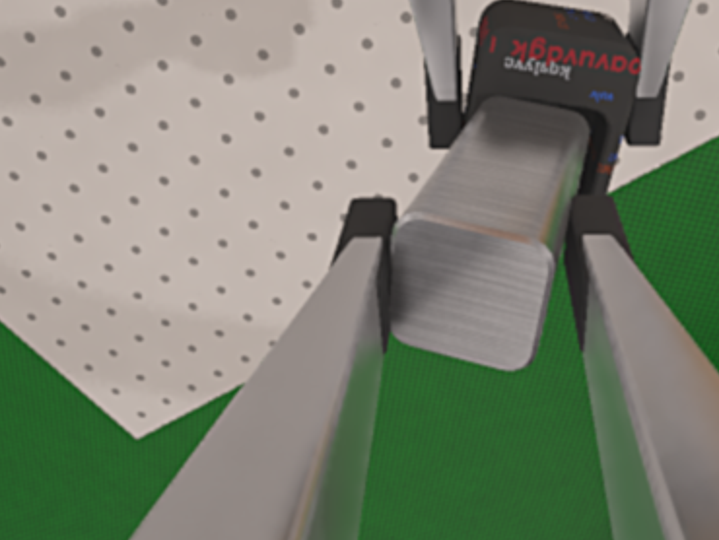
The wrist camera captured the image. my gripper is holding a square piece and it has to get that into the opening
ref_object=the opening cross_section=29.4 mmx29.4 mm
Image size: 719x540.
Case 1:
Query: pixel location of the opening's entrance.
(545, 155)

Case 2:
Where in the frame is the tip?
(527, 154)

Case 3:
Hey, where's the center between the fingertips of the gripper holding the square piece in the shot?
(482, 231)

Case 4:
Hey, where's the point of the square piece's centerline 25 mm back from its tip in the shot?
(509, 195)

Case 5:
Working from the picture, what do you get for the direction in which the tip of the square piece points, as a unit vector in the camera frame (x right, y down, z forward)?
[0.23, -0.41, 0.88]

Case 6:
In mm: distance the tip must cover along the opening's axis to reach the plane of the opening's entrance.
5.3 mm

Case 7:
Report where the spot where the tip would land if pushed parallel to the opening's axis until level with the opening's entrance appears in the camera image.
(526, 145)

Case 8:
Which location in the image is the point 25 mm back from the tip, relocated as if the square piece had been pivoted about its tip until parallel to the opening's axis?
(534, 203)

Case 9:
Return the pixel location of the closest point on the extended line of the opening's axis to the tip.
(547, 164)

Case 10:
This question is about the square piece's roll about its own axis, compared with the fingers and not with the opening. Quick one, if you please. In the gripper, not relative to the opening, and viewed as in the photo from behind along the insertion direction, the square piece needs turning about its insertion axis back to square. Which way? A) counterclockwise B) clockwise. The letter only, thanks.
A

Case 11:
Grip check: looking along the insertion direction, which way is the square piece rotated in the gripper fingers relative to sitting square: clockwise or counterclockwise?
Clockwise

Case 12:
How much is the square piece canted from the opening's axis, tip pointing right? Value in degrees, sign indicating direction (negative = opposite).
+12

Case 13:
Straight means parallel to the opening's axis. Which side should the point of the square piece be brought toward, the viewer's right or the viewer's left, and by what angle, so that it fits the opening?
The viewer's left, 12°

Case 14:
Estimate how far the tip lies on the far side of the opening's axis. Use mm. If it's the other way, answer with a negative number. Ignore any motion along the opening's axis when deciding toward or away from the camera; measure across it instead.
-3.9

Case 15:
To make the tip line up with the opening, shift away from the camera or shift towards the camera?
Away

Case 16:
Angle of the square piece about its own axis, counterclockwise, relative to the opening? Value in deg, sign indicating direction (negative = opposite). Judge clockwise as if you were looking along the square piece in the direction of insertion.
+2

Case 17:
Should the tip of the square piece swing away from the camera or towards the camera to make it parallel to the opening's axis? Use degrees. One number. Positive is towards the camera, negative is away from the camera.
+6

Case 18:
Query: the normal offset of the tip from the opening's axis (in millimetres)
6.0
